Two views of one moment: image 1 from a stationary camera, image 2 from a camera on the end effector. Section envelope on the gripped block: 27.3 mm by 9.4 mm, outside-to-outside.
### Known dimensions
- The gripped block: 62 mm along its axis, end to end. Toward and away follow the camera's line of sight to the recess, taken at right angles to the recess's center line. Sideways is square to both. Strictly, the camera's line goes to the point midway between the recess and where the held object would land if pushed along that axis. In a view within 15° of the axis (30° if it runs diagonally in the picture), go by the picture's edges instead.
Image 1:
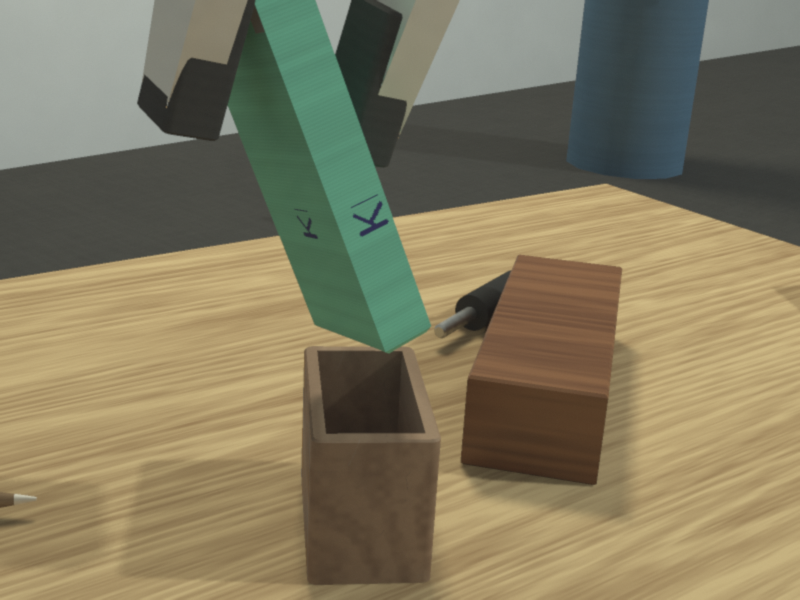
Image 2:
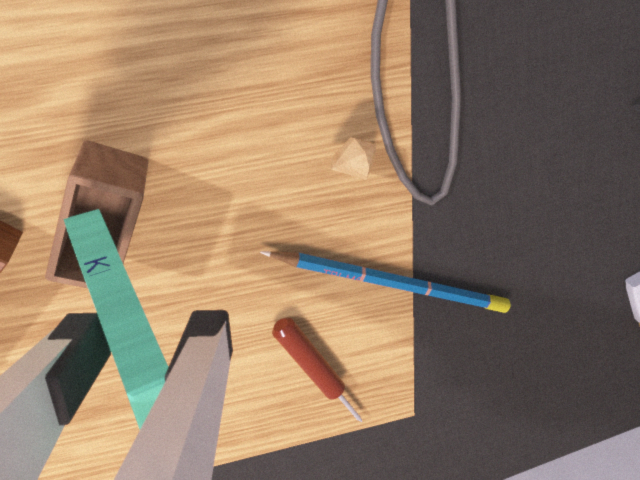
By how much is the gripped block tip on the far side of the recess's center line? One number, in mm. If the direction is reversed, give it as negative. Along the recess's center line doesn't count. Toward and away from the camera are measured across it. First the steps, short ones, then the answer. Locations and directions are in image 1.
Image 1: tip at (371, 330), recess at (367, 388)
Image 2: tip at (91, 247), recess at (93, 238)
Let g be the gap along the axis, d the offset away from image 1's camera, and s the offset to the right in image 1
s ≈ 0.3 mm
In image 1 it looks 10.3 mm out along the axis: 0.9 g + 0.43 d = 10.3
In image 2 it looks 2.7 mm out along the axis: 0.53 g + 0.84 d - 0.09 s = 2.7
Solving: g = 14.2 mm, d = -5.7 mm
=> -5.7
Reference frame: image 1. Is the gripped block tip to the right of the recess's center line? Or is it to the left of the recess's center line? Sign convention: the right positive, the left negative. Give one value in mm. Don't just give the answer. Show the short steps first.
Tip at (371, 330), recess at (367, 388)
Gap along the axis ≈ 14.2 mm
Pushed straight in, it lands at (368, 402)
Its miss has a component of 1.5 px to the right
Scale that way ≈ 5.45 px/mm
Offset = 1.5 / 5.45 = 0.3 mm
=> 0.3
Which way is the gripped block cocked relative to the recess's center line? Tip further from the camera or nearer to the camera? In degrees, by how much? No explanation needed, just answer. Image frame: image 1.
1° nearer
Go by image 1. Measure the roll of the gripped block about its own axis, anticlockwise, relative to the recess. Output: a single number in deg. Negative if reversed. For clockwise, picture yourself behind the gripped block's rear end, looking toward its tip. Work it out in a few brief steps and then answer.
Across its tip, its midline runs from (353, 340) to (389, 320)
Matched to the recess, that would run from (351, 337) to (392, 322)
So it's rolled about 25° anticlockwise
=> 25
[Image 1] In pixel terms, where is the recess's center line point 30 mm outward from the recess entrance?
(374, 234)
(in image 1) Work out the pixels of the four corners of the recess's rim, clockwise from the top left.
(317, 350), (402, 350), (425, 433), (325, 433)
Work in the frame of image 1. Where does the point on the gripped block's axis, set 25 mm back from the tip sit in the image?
(322, 200)
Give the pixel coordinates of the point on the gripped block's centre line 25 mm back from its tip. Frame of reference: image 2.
(115, 305)
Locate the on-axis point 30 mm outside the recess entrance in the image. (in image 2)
(77, 294)
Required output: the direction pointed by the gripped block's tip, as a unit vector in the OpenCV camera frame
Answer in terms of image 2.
[-0.51, -0.61, 0.61]
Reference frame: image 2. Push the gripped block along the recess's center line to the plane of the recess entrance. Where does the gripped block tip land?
(98, 223)
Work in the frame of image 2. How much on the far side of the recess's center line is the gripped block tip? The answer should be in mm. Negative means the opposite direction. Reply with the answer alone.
-5.8
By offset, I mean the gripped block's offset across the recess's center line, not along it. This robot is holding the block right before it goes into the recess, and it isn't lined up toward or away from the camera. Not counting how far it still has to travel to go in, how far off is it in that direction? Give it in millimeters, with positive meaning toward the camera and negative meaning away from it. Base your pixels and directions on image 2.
+5.8 mm
